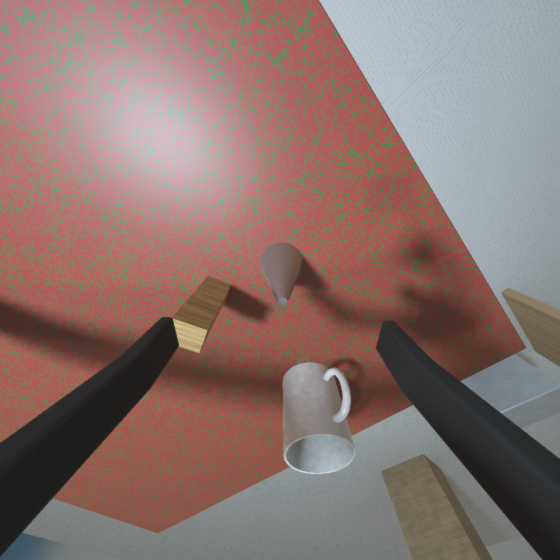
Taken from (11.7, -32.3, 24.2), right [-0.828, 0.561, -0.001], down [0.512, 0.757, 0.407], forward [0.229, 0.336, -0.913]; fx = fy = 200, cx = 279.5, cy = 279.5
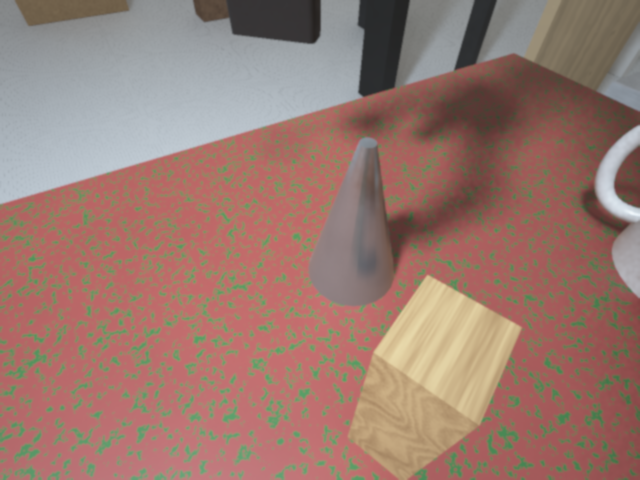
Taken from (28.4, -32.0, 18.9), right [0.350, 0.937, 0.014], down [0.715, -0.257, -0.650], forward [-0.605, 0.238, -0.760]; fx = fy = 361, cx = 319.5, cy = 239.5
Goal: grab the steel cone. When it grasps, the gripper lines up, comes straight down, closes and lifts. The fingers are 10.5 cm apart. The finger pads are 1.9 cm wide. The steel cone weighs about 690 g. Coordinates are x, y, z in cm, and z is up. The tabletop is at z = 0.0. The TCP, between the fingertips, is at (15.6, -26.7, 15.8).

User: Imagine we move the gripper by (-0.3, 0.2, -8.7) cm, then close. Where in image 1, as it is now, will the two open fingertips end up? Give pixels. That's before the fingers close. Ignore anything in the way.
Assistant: (225, 270) and (340, 272)

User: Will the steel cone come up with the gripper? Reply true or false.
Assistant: false

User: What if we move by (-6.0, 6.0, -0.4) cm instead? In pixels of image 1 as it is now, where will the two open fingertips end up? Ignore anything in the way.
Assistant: (332, 350) and (515, 353)

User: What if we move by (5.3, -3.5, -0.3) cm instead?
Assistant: (59, 328) and (257, 331)

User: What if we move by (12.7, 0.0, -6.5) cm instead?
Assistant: (113, 348) and (223, 349)

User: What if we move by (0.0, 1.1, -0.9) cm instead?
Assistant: (196, 335) and (379, 338)

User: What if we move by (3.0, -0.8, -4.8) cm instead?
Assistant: (170, 301) and (308, 303)

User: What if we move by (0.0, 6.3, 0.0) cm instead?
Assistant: (250, 400) and (418, 402)

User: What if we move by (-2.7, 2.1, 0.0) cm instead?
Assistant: (242, 336) and (442, 339)

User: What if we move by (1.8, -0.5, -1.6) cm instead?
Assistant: (161, 322) and (336, 325)
